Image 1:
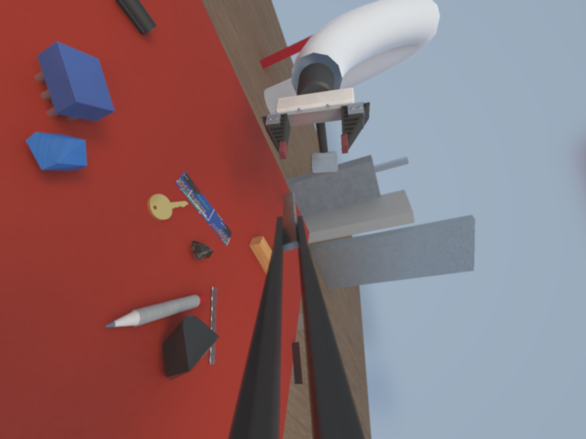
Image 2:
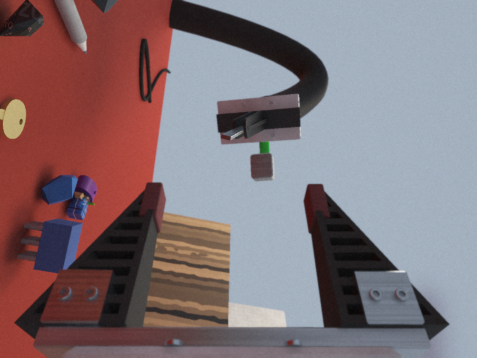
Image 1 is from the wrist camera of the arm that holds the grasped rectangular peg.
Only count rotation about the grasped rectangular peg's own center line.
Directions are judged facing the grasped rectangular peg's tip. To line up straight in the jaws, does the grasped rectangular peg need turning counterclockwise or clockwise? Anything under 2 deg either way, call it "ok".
Counterclockwise

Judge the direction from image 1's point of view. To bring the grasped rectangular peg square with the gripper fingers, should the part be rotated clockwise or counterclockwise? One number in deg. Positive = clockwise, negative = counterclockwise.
18

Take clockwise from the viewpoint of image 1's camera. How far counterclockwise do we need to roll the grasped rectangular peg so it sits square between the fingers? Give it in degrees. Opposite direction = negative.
-18

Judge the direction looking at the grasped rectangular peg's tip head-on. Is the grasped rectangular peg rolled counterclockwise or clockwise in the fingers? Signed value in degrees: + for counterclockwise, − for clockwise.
-18

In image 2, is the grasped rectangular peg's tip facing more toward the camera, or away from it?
Toward
